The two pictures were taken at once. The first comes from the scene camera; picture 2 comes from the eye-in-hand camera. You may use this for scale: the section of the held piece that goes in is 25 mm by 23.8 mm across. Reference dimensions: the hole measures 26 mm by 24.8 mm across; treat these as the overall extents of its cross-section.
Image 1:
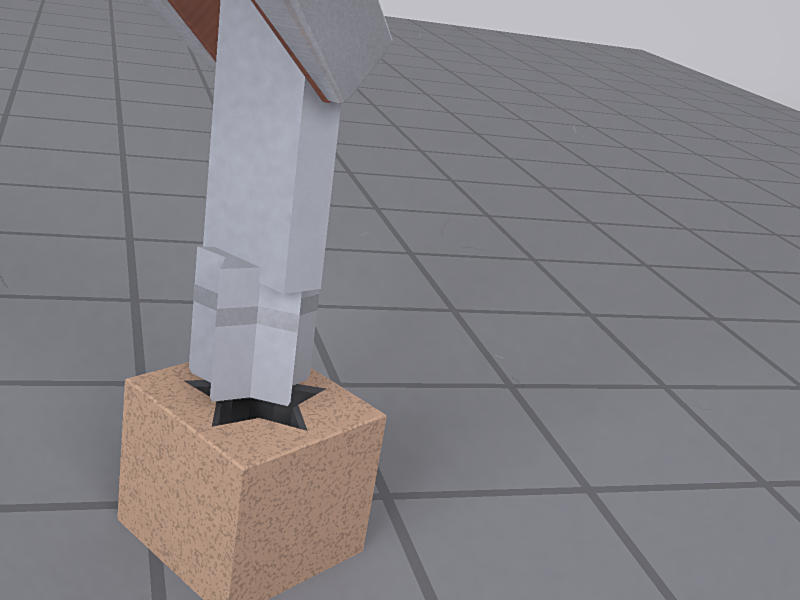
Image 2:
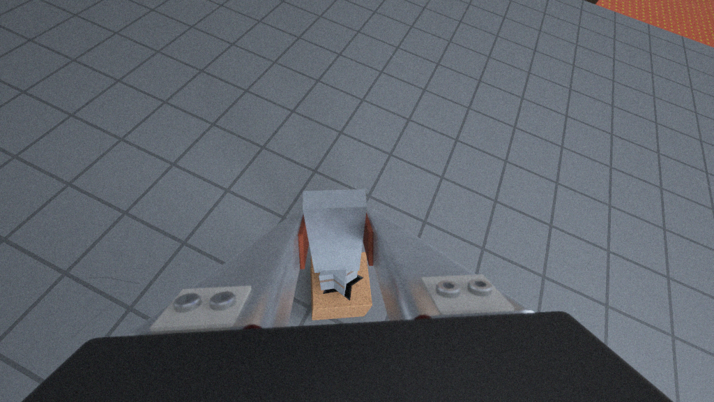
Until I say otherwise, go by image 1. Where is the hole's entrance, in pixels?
(257, 396)

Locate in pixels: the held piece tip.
(249, 383)

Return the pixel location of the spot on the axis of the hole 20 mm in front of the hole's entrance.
(267, 307)

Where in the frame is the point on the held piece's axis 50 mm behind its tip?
(271, 140)

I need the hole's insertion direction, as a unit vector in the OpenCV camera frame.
[-0.16, 0.91, 0.39]

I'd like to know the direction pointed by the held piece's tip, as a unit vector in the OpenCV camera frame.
[-0.13, 0.95, 0.29]

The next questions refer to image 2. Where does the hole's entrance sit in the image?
(340, 279)

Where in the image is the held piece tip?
(337, 278)

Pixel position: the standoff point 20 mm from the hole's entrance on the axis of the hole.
(343, 269)

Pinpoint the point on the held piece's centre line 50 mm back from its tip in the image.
(336, 246)

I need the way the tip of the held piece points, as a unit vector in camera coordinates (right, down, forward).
[-0.04, 0.55, 0.84]

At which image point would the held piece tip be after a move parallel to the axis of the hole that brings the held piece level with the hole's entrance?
(337, 279)

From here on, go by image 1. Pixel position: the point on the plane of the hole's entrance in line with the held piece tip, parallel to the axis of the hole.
(248, 390)

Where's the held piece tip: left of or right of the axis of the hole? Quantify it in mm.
left, 1.8 mm

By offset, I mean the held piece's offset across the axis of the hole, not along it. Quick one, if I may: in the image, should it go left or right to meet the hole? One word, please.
right

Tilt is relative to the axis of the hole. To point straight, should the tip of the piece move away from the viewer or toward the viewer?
away

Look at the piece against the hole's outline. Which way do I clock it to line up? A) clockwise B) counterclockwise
B

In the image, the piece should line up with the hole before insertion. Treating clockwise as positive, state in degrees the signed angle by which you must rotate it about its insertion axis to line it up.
-2°

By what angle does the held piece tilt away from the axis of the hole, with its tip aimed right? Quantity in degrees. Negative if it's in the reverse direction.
+1

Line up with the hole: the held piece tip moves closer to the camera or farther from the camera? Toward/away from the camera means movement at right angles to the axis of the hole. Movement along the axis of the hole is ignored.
closer
